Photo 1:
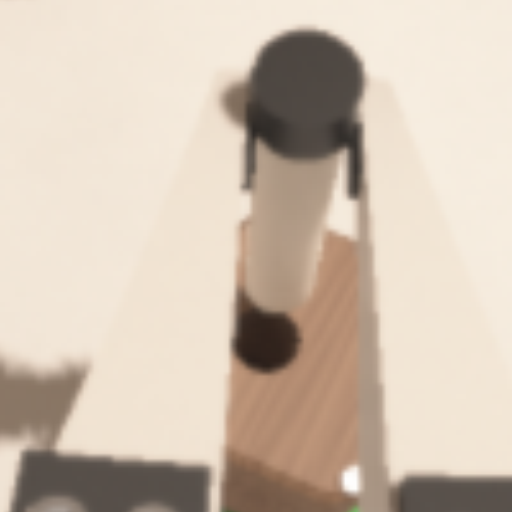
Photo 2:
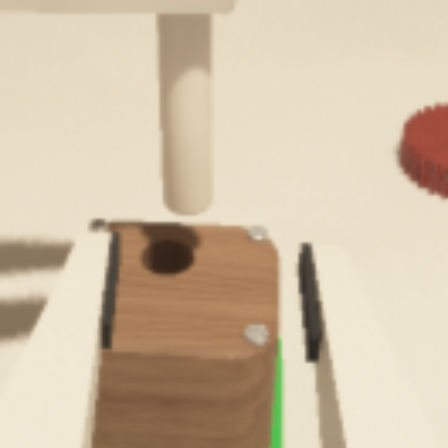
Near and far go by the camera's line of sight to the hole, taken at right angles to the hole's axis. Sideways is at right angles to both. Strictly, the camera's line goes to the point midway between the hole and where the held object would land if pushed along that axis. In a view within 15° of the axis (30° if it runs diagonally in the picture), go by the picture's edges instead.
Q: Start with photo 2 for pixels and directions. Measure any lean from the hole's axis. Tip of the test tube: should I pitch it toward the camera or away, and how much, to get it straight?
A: Away, 4°

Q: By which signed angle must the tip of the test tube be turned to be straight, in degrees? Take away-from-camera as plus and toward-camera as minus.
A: +4°

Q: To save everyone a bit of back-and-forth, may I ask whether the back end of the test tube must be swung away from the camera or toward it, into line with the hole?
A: Toward

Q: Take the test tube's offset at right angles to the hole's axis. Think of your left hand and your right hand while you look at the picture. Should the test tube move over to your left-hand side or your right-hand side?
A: It should move over to the left-hand side.
